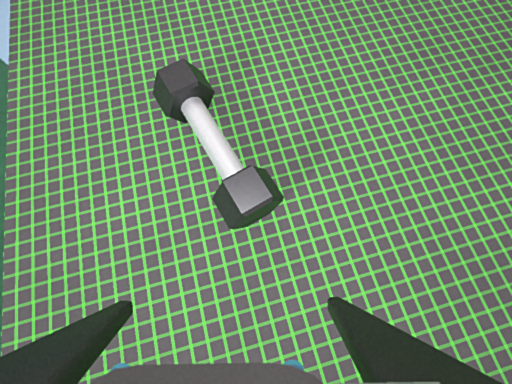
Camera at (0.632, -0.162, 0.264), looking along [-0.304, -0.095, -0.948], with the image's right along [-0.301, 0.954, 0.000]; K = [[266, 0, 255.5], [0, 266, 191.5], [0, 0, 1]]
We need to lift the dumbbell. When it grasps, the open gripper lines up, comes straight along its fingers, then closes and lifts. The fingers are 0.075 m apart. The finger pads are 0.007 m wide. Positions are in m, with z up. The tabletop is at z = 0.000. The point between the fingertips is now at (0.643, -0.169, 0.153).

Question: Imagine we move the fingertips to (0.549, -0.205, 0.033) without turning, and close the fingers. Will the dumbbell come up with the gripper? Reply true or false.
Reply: false

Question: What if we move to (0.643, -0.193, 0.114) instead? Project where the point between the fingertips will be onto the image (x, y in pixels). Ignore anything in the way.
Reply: (195, 285)

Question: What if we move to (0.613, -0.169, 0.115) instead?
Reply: (254, 243)
